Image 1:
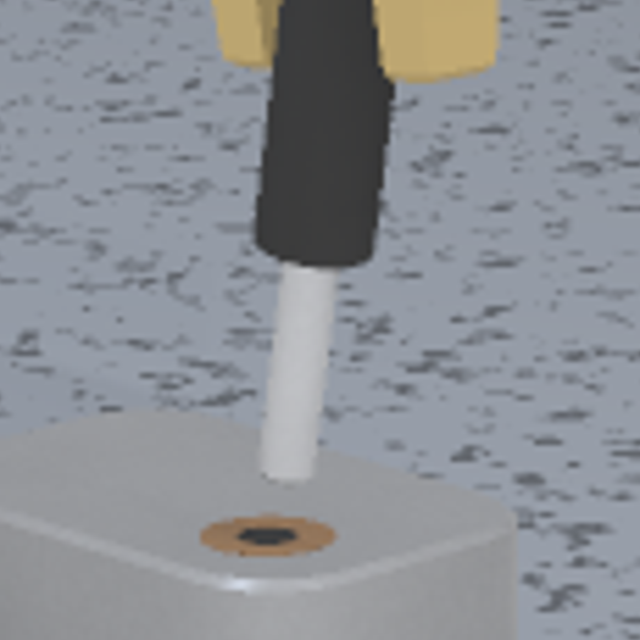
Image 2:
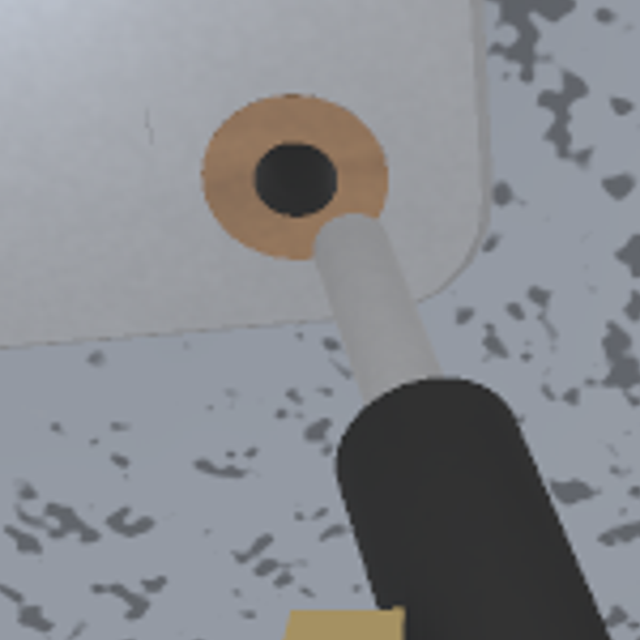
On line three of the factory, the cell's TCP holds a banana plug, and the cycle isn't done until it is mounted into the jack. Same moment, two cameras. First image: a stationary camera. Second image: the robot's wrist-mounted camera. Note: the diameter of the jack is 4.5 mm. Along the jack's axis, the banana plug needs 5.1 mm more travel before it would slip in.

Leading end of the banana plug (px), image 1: (284, 477)
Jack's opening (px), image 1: (267, 536)
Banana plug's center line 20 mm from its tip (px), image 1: (316, 219)
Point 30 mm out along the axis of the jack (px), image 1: (262, 132)
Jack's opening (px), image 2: (295, 179)
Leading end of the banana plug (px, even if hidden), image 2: (348, 241)
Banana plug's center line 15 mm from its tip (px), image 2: (413, 415)
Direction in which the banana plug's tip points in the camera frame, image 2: [-0.26, -0.70, 0.66]
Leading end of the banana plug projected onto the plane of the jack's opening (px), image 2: (345, 187)
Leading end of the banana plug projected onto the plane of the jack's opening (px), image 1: (285, 545)
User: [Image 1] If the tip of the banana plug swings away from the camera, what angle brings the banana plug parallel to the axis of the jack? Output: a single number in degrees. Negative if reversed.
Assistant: -7.2
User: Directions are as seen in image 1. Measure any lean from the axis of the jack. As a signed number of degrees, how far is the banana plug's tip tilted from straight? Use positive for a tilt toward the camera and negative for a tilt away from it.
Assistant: -7.2°
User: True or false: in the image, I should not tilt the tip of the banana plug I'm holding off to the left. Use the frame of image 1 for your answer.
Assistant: True
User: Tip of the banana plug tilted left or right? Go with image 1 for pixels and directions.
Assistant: Left
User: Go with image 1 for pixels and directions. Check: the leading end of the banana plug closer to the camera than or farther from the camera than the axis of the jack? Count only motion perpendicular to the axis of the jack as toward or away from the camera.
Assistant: Closer
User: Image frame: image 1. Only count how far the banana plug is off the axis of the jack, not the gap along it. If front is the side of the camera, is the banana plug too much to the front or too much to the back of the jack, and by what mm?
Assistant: Too much to the front, 2.4 mm.
